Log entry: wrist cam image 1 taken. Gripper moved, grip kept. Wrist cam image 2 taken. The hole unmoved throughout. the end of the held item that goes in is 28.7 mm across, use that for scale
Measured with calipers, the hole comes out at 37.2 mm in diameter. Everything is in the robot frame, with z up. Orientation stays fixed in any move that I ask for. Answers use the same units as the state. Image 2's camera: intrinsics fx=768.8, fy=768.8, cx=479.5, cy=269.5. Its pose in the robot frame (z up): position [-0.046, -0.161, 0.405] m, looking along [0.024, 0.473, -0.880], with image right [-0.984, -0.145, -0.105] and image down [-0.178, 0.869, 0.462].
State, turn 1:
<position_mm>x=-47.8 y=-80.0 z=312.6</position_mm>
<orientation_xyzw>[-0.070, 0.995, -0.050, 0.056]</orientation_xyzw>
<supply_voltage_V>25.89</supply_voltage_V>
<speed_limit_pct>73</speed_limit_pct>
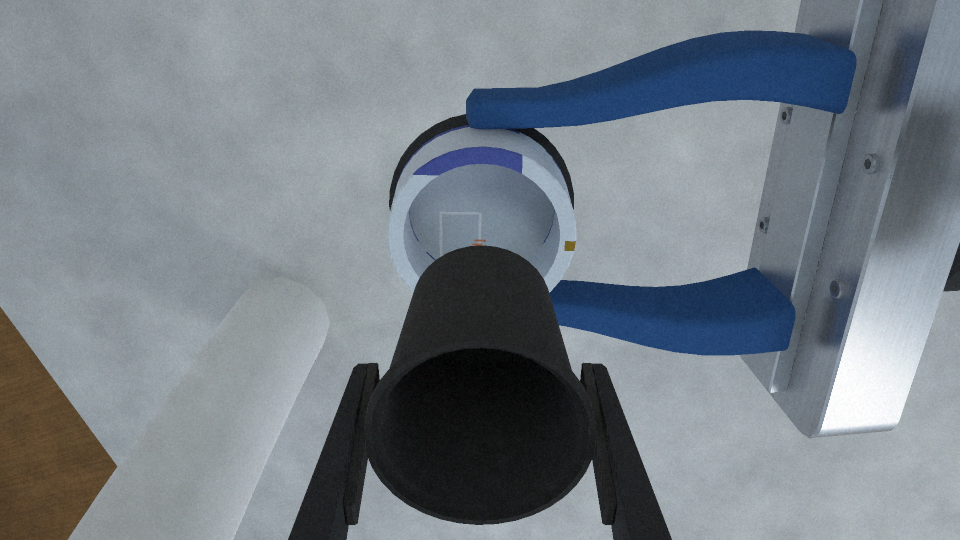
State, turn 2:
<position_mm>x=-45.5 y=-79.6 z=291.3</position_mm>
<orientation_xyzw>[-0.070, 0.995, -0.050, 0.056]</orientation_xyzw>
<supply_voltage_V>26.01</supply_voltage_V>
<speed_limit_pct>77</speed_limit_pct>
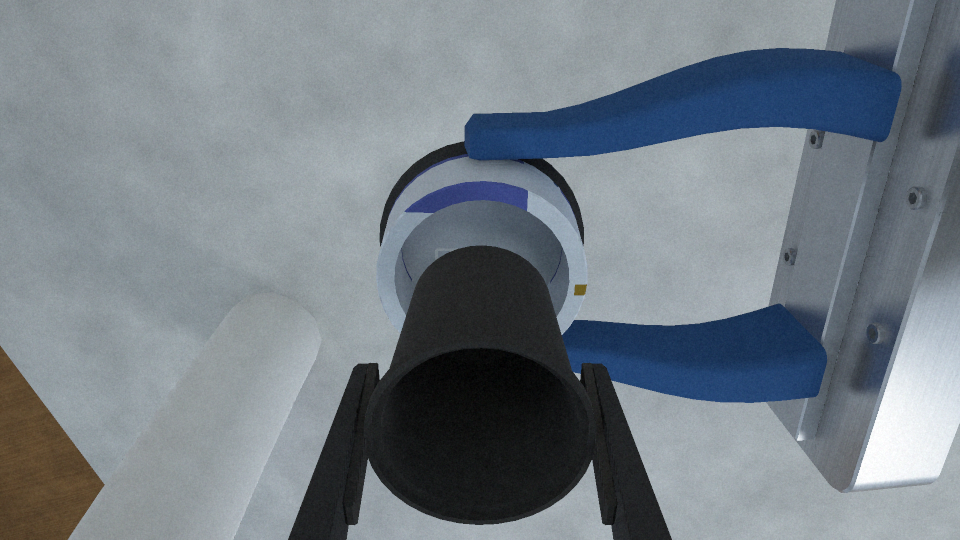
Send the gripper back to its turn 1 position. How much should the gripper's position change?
x=-2.3 y=-0.4 z=21.3
